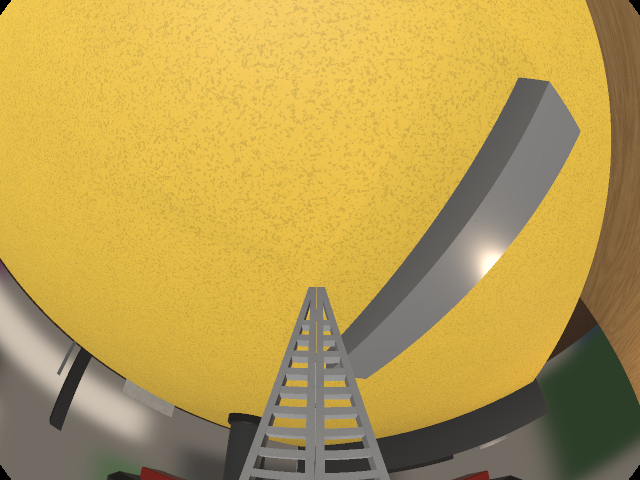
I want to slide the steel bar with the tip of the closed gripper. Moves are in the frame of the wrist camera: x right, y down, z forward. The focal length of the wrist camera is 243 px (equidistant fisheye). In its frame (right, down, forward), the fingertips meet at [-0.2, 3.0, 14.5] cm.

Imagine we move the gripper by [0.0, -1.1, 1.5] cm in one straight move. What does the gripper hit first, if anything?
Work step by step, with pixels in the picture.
Path of the gripper's tip: [316, 289] to [317, 268]
Height above the table: 1.0 cm to -0.8 cm
After 1.1 cm, a finger hits the table at [317, 274].
Answer: The table

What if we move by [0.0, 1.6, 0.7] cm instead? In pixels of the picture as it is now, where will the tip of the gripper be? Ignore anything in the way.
[317, 310]

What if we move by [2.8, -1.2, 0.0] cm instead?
[362, 269]
